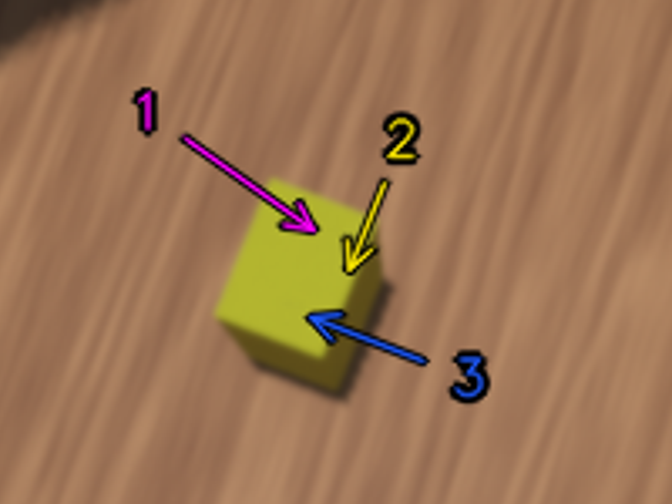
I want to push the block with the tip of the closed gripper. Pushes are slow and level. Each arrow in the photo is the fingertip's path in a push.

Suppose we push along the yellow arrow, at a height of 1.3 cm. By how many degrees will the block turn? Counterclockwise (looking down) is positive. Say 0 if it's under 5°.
-26

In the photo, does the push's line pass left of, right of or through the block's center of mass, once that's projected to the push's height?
Right of it

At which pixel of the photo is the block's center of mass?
[306, 293]
